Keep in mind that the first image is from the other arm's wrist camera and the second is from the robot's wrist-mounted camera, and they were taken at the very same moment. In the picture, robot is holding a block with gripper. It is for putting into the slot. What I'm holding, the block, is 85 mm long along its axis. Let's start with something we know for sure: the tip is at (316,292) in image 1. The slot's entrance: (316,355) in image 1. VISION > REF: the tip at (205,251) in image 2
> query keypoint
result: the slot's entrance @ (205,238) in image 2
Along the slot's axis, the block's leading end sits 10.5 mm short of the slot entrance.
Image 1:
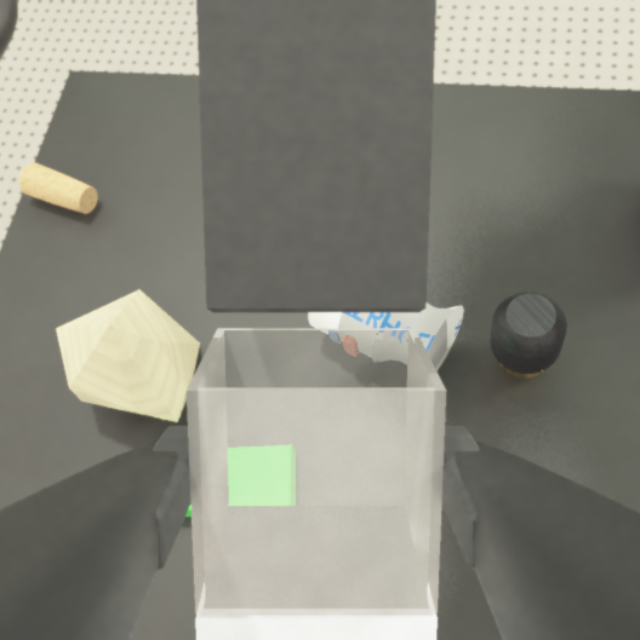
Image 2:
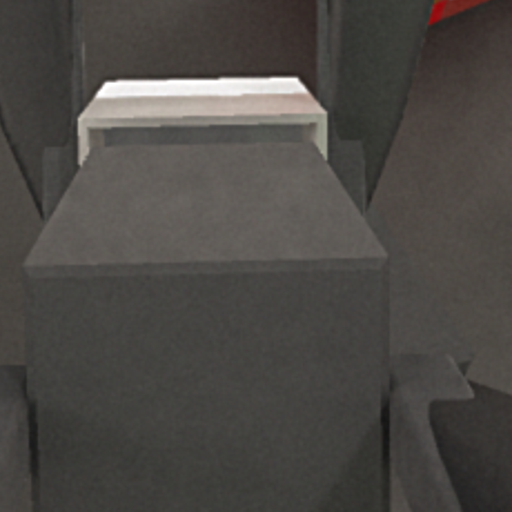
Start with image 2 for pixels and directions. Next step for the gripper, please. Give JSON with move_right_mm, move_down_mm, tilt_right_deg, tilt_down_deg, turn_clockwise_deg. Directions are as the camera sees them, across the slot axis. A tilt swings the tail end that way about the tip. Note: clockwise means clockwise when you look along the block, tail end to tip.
{"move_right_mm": 0.0, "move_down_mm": 0.0, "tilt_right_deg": 0, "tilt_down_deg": 0, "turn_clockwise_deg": 0}
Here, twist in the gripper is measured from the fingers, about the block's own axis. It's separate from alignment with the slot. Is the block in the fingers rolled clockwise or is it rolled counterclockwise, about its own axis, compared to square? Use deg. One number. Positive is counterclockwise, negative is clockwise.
0
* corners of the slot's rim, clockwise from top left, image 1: (224,330), (408,330), (434,387), (197,387)
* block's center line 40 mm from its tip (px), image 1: (316,31)
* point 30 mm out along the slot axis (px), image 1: (316,170)
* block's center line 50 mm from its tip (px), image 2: (207,339)
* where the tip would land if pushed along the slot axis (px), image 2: (205,238)
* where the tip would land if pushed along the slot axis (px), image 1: (316,355)
